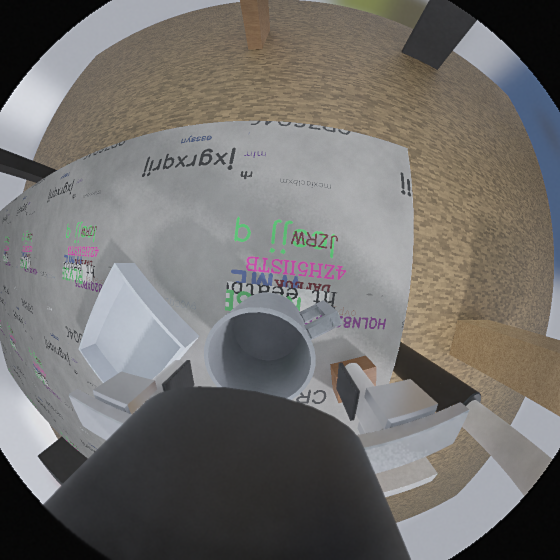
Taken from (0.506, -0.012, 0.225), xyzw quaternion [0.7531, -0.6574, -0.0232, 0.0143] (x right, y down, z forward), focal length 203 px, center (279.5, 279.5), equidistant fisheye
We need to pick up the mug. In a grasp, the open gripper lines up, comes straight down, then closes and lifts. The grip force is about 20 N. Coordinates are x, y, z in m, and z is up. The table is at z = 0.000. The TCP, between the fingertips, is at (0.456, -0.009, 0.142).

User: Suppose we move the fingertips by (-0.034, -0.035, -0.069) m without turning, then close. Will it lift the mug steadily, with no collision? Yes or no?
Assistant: Yes

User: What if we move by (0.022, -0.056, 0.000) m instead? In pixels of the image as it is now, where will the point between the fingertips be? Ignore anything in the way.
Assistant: (386, 345)

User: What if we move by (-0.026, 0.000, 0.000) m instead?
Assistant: (257, 418)

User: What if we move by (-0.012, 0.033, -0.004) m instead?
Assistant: (198, 380)

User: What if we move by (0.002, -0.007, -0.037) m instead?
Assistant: (279, 346)
